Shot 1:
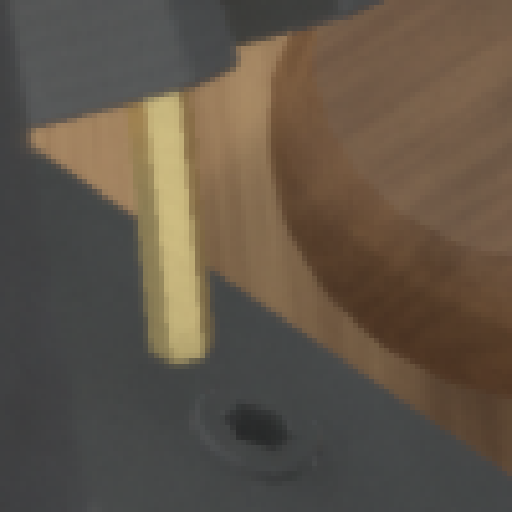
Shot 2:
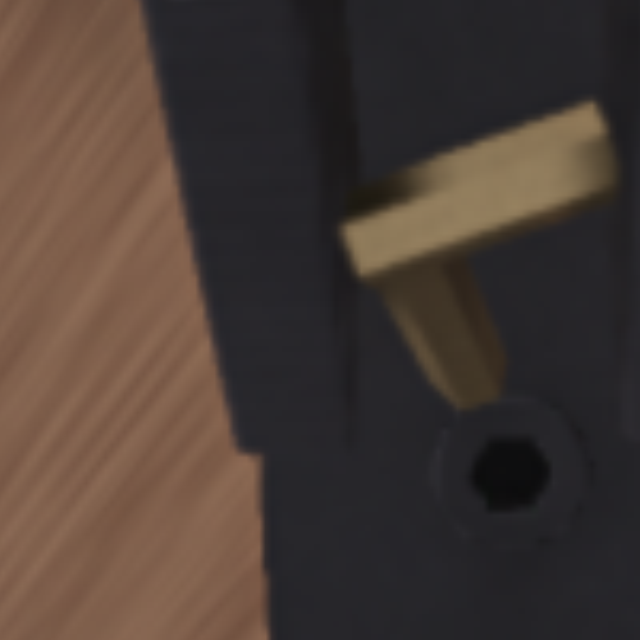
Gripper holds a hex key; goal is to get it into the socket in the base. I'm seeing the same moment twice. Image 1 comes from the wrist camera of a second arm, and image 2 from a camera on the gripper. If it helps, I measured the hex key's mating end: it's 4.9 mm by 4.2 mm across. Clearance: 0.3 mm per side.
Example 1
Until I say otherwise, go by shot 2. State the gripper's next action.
Tilt the hex key's back end 4.5° right and 19.9° toward the bottom of the picture, pivoting on its tip. Roll it 18.2° clockwise, as seen from its back end. Shift the hex key 2.4 mm right and 7.0 mm toward the bottom of the picture. Then push it straight in.
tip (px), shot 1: [182, 350]
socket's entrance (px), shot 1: [258, 423]
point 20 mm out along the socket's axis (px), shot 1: [327, 217]
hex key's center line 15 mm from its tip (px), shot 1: [165, 171]
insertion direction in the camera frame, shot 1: [-0.30, 0.69, 0.66]
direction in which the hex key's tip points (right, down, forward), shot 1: [0.03, 0.81, 0.58]
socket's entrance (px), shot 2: [511, 474]
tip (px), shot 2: [471, 374]
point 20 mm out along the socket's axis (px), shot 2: [505, 534]
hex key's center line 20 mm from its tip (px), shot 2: [428, 286]
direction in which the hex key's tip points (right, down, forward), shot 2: [0.09, 0.27, 0.96]
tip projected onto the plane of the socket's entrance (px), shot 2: [473, 368]
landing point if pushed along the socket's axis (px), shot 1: [172, 385]
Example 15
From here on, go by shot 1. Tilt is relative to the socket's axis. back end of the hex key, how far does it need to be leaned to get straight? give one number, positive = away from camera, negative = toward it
-5.9°
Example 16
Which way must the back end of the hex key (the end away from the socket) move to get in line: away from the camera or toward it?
Toward it
